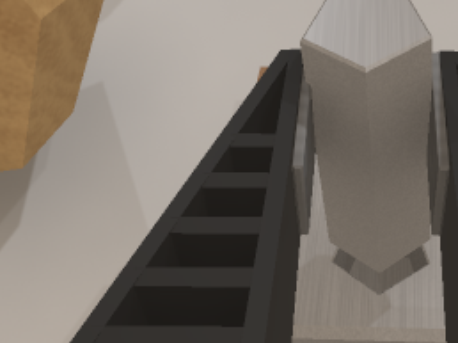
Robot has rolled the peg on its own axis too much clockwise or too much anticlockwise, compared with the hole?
anticlockwise
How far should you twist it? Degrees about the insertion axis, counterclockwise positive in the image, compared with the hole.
-2.1
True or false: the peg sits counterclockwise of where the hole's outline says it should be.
True.
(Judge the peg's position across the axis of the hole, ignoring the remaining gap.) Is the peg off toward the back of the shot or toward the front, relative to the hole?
Toward the front
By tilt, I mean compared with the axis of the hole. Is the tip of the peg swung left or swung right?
It's swung right.
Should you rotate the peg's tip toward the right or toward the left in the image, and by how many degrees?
Toward the left, 1.7°
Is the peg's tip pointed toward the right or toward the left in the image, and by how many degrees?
Toward the right, 1.7°
